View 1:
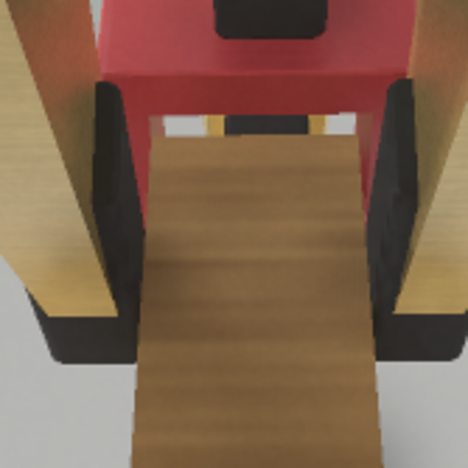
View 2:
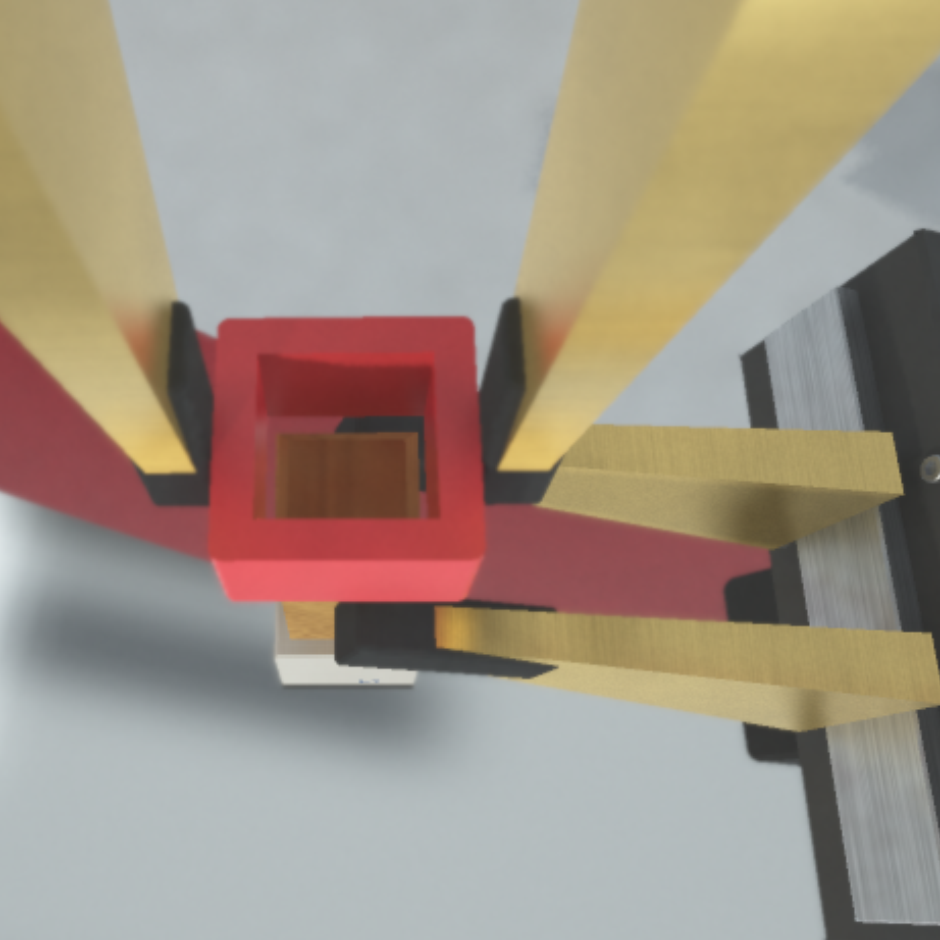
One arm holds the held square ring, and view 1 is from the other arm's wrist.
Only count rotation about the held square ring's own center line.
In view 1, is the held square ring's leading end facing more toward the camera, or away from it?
toward

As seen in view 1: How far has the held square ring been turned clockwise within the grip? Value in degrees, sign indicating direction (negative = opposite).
0
